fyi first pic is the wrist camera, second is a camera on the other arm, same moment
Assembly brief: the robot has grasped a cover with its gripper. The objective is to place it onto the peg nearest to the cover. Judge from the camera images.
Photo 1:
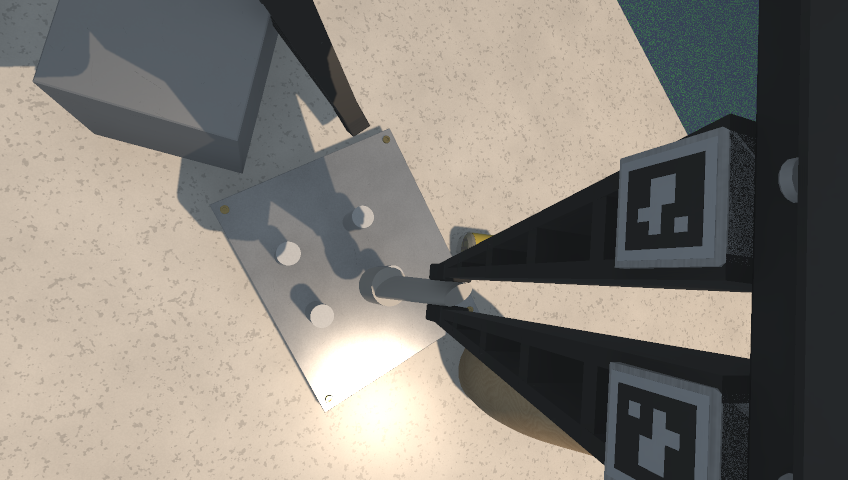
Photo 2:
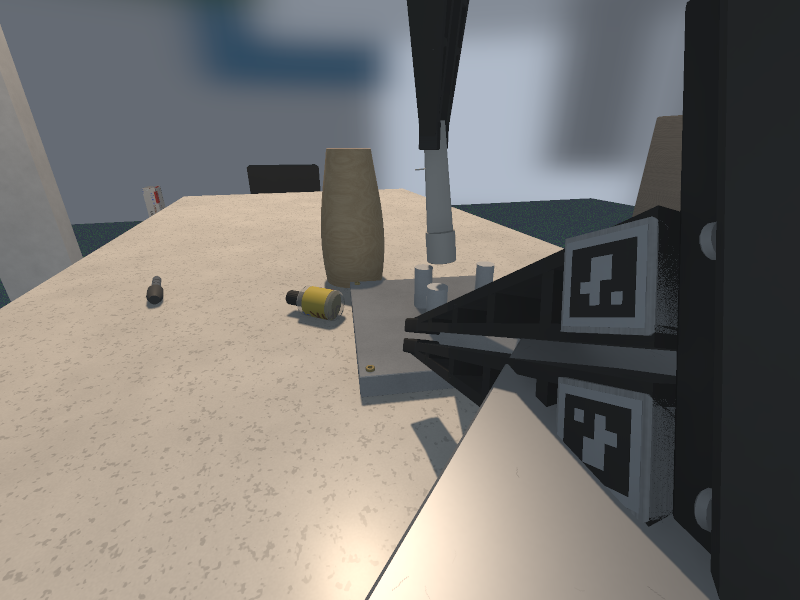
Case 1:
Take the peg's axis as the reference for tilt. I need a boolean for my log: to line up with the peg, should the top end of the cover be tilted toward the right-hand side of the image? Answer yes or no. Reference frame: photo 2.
yes
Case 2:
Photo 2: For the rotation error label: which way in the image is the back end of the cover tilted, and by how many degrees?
Left, 6°
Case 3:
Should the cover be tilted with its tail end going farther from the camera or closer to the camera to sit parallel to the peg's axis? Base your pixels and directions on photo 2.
Closer
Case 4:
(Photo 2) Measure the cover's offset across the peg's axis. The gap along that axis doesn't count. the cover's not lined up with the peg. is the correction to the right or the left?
to the left
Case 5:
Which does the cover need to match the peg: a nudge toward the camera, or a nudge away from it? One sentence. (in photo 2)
It needs a nudge toward the camera.
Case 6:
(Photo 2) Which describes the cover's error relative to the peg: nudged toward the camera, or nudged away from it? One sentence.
It's nudged away from the camera.
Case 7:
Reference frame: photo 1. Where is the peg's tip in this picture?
[393, 276]
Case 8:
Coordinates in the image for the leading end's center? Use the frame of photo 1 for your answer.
[375, 285]
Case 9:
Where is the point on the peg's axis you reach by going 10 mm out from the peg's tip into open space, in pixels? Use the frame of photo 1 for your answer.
[399, 276]
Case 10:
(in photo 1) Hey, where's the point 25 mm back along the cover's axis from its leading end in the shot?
[395, 287]
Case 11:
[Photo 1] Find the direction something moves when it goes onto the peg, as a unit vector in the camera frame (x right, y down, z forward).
[-0.35, 0.05, 0.93]
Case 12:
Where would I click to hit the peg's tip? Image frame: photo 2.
[423, 266]
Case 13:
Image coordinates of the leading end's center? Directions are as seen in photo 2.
[441, 260]
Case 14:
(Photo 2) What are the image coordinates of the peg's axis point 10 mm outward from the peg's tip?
[424, 251]
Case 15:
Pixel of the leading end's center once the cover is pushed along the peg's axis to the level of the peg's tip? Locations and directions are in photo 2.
[441, 266]
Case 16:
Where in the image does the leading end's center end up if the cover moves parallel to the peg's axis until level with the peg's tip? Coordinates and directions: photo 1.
[373, 284]
